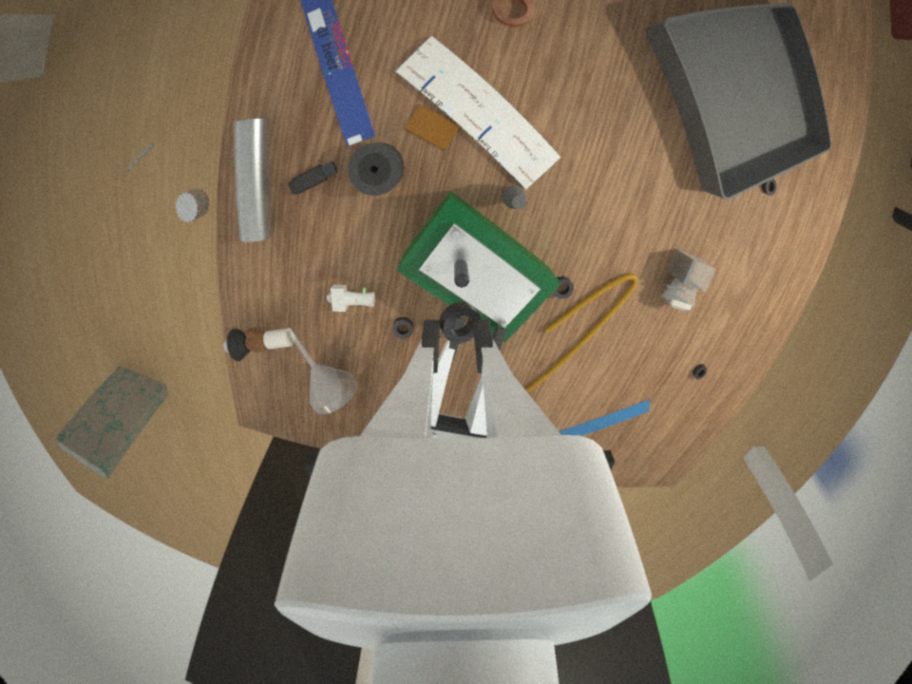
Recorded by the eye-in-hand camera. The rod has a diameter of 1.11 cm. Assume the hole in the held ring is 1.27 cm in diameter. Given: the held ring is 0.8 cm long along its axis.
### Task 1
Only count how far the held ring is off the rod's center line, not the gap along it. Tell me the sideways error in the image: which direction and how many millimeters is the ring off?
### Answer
Left, 4 mm
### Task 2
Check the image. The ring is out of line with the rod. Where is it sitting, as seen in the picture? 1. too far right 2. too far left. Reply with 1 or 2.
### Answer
2
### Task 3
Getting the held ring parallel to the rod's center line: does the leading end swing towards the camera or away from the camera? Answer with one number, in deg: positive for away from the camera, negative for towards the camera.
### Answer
1.9
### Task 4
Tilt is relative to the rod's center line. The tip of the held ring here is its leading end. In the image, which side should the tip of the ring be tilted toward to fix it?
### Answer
Right
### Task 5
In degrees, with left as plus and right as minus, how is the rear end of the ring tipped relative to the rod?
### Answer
-19.3°
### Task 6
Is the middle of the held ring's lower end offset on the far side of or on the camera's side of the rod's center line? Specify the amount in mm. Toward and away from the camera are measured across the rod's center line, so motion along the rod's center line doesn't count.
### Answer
5 mm to the camera's side
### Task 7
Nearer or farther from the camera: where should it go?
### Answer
farther
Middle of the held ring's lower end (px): [457, 319]
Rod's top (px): [462, 281]
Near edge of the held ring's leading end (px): [456, 302]
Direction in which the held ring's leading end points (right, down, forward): [-0.33, -0.49, 0.80]
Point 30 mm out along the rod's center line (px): [463, 299]
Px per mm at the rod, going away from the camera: 1.3
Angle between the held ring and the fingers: 19.4°
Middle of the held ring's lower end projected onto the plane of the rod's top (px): [456, 275]
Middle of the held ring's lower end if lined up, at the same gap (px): [465, 327]
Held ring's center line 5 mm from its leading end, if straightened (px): [457, 324]
